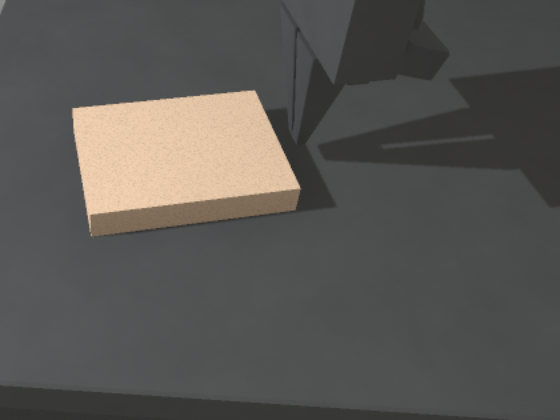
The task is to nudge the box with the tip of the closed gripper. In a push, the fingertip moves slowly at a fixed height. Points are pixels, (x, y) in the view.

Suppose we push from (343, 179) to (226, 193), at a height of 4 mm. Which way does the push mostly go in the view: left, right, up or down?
left

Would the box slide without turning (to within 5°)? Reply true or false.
false
